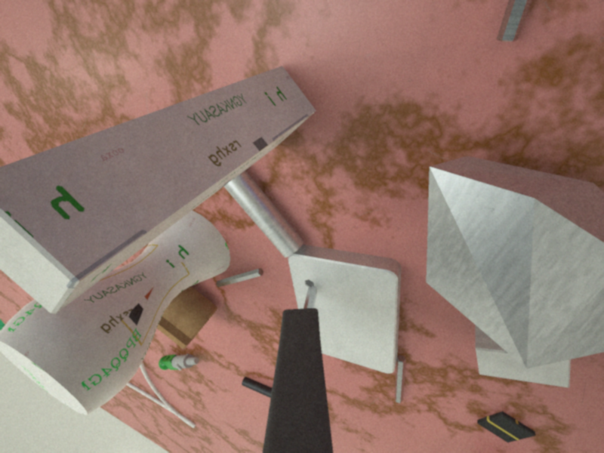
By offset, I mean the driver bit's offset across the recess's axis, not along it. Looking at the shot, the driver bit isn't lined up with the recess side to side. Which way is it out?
Right
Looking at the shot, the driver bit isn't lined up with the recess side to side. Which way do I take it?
Left
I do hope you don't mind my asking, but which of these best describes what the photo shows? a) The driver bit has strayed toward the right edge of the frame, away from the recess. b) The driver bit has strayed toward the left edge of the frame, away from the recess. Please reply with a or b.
a
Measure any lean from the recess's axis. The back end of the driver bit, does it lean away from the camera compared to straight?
No
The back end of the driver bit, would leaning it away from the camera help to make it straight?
Yes
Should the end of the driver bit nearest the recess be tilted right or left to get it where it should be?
right
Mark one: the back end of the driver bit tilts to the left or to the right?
right
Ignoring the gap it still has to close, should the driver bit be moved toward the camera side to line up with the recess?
Yes
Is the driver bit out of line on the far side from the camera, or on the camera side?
On the far side from the camera, 1.5 mm.
